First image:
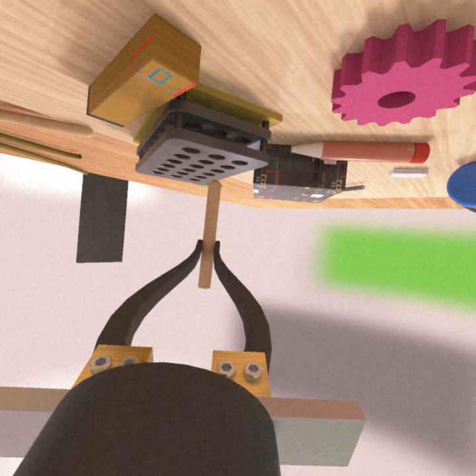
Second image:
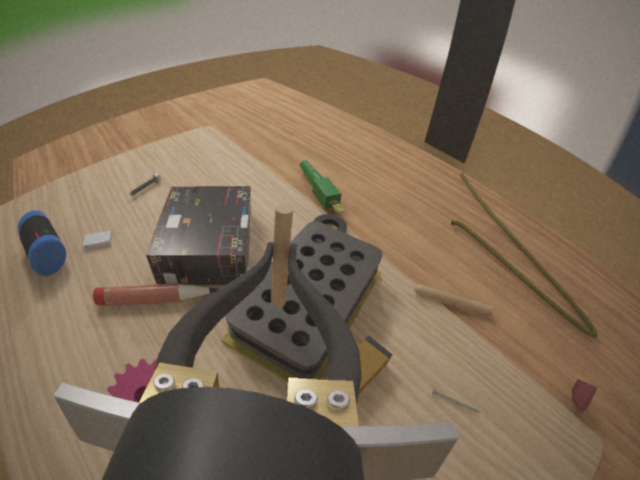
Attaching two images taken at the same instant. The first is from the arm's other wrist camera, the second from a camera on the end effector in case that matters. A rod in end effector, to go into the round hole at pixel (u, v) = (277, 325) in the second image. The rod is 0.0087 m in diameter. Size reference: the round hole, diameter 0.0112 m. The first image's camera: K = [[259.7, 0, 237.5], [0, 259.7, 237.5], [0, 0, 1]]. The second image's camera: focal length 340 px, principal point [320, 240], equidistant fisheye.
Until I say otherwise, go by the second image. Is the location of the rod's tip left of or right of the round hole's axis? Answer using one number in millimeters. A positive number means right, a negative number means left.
0.5
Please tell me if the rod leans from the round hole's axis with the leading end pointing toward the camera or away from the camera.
toward
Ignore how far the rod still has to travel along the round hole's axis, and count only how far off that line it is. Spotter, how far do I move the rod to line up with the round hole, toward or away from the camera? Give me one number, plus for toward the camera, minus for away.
+6.8 mm
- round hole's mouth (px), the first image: [216, 157]
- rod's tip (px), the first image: [215, 179]
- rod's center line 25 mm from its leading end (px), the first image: [211, 216]
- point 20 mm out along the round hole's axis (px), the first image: [214, 188]
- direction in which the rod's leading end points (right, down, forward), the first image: [0.11, -0.99, -0.06]
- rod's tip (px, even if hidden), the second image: [278, 305]
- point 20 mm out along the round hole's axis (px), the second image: [277, 307]
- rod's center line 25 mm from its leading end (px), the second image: [279, 278]
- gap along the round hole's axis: 13.1 mm
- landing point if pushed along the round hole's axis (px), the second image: [278, 316]
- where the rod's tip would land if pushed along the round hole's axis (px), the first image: [217, 160]
